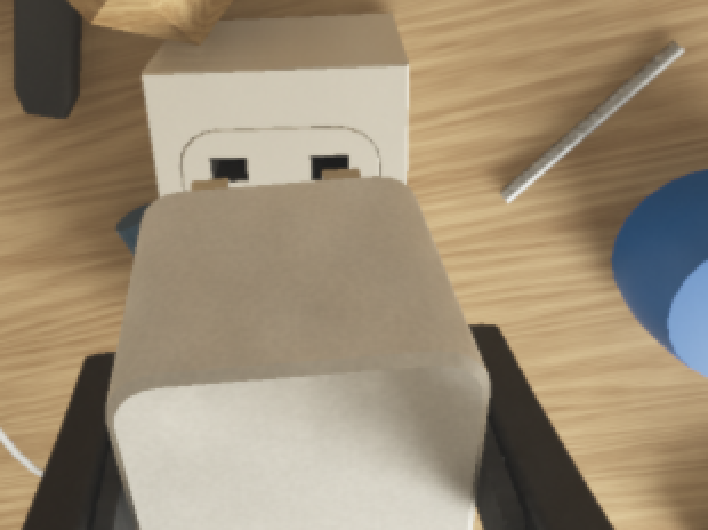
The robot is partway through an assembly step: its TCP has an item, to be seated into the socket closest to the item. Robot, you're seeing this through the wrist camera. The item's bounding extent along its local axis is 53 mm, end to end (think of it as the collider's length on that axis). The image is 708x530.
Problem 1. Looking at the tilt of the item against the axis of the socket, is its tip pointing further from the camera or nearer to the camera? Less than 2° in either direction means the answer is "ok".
nearer
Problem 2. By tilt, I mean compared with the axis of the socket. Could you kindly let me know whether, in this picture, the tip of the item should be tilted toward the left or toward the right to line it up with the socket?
The tip should be tilted toward the right.
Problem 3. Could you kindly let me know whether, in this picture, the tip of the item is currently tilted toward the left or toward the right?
The tip is tilted toward the left.
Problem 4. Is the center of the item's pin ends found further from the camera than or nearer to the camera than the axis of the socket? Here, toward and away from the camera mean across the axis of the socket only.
nearer
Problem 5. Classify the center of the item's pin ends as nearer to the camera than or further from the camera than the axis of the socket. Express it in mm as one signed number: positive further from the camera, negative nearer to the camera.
-12.9
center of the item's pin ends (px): (279,228)
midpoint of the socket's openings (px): (281,206)
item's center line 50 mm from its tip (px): (303,482)
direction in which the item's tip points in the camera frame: [-0.04, -0.50, 0.87]
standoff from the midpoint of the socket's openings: 30.6 mm
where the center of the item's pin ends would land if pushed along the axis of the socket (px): (287,155)
